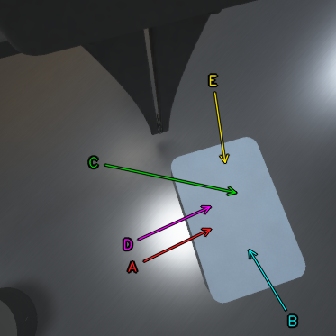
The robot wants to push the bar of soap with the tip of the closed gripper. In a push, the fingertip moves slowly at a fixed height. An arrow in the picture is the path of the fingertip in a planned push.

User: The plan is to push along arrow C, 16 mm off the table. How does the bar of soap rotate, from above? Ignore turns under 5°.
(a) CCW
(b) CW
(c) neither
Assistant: b
